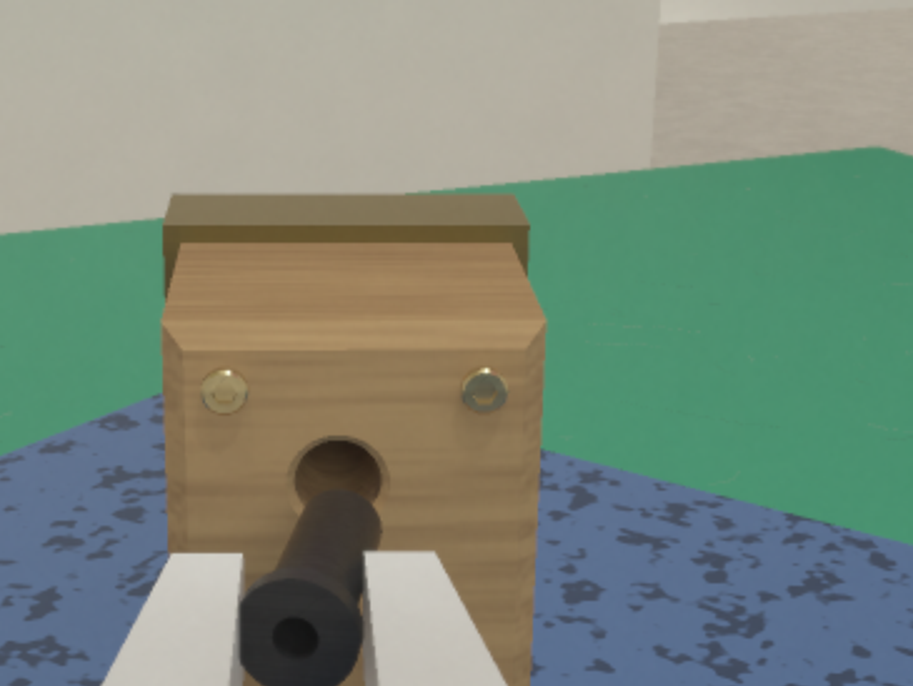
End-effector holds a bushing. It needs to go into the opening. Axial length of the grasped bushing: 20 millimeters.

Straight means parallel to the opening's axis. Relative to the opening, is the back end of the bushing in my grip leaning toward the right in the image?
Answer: No
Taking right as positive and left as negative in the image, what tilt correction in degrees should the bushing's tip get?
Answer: -10°
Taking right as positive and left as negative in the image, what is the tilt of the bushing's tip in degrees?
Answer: 10°
